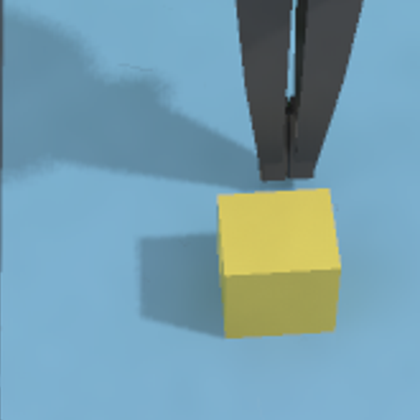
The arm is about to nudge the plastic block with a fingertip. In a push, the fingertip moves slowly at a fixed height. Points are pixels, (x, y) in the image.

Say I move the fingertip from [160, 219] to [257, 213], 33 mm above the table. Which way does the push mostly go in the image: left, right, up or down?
right

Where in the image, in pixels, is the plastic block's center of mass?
[276, 264]

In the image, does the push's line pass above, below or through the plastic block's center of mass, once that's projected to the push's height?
Above it

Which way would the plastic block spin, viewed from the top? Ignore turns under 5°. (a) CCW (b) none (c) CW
c
